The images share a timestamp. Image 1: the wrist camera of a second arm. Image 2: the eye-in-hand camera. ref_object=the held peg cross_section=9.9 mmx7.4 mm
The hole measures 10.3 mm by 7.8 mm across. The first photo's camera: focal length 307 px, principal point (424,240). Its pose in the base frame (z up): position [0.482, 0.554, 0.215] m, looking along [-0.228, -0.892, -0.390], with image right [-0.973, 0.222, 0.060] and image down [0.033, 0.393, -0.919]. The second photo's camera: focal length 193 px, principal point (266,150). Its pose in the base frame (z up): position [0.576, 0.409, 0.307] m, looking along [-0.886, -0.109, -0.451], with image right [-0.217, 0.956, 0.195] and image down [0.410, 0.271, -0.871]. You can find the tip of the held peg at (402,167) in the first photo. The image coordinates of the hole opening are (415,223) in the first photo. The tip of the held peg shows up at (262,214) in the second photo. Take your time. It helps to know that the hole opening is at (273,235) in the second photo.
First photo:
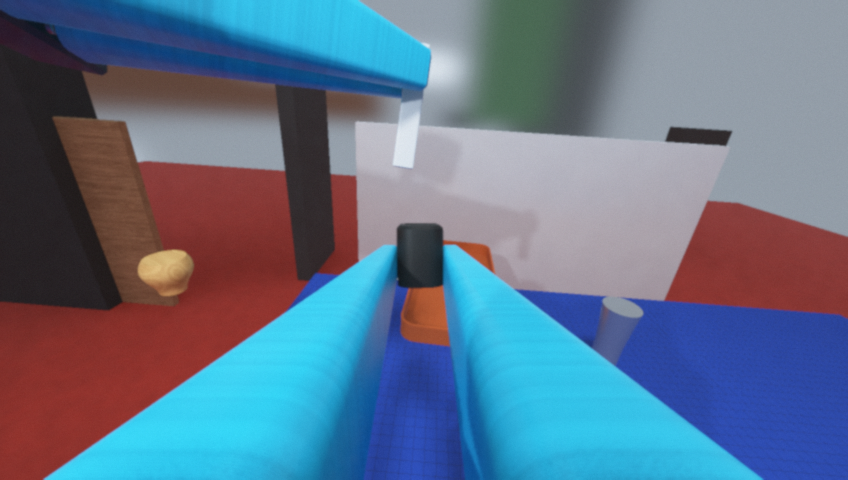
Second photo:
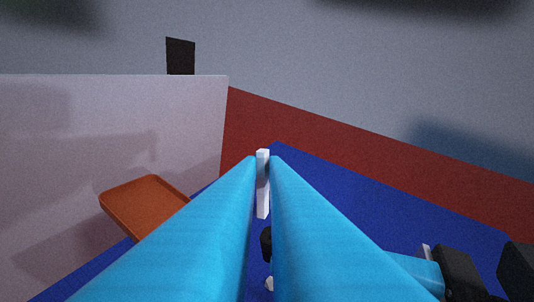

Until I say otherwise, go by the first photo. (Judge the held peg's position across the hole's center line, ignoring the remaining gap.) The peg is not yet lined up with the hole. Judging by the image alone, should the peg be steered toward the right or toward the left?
Toward the right

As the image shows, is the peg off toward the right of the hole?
No

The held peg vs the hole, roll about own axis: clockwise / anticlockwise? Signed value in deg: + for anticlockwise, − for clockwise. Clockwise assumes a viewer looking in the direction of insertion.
3

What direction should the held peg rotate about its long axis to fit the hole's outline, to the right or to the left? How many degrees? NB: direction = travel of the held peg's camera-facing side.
Left, 3 degrees

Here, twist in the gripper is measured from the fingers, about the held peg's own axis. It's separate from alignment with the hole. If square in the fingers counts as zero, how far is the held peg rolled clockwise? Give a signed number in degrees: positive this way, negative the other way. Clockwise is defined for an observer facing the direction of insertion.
20

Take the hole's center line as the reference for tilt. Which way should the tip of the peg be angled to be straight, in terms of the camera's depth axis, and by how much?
Toward the camera, 3°

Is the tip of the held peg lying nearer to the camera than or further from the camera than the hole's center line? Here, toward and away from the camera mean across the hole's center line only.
Further
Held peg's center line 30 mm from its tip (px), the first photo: (411,104)
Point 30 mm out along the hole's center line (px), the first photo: (414,161)
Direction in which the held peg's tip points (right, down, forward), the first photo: [-0.15, 0.98, 0.14]
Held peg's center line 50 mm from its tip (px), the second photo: (262,157)
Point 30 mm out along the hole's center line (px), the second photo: (270,209)
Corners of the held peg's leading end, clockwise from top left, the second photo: (260,210), (269,212), (264,219), (256,217)
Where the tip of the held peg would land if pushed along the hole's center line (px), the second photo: (266,239)
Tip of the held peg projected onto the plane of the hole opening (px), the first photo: (403,223)

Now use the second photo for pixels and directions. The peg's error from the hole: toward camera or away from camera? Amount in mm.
Toward camera, 3 mm.
